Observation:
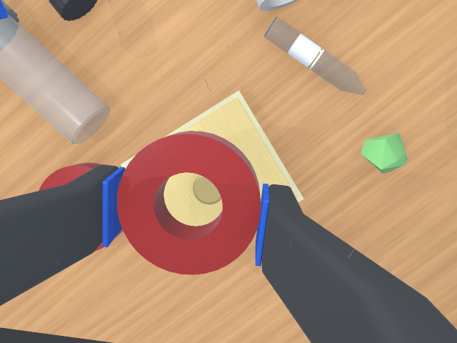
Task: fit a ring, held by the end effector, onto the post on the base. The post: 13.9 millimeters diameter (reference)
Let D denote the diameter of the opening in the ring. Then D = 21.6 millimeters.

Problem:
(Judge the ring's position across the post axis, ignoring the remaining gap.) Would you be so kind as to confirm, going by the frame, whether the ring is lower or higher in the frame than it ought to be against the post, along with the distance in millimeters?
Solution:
Higher, 1.9 mm
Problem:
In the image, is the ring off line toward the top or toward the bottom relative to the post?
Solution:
Toward the top
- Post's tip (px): [208, 188]
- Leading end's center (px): [194, 196]
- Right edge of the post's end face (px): [222, 188]
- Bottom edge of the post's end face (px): [208, 202]
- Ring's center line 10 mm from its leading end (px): [190, 203]
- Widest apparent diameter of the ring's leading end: 130 px
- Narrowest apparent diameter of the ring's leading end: 125 px
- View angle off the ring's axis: 16 degrees
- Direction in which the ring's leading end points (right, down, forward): [0.06, -0.17, 0.98]
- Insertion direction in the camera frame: [0.06, -0.13, 0.99]
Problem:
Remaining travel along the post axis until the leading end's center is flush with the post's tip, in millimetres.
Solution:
Can't tell exactly when looking along the axis: roughly 21 to 38 mm. A look from the side would help.
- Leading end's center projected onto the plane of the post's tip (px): [203, 184]
